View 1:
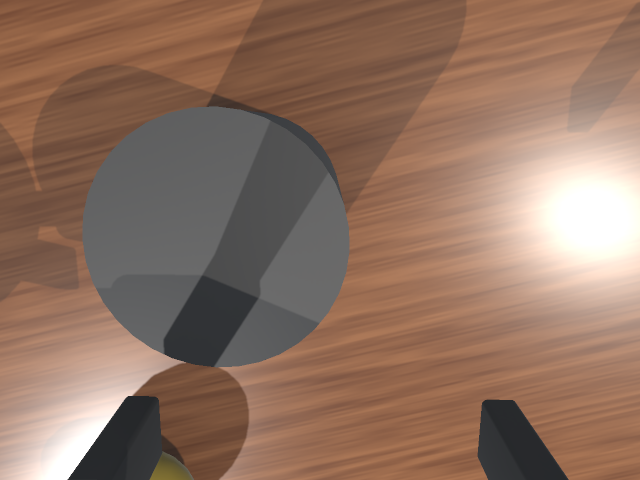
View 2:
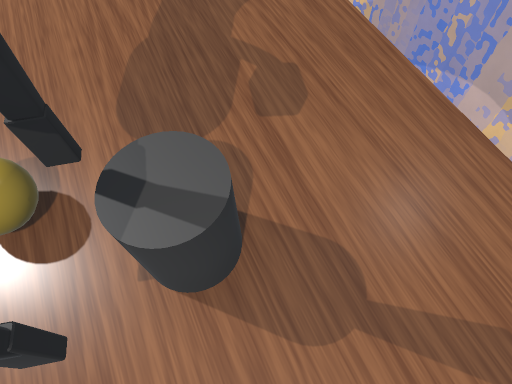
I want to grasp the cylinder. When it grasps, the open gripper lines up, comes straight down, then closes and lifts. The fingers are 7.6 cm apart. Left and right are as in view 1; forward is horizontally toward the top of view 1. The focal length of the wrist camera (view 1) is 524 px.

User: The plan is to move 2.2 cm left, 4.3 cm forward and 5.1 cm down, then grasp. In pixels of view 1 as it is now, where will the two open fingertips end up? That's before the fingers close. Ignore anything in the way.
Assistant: (130, 212) and (370, 214)

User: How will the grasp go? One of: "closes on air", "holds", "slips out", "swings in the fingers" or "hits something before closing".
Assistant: holds
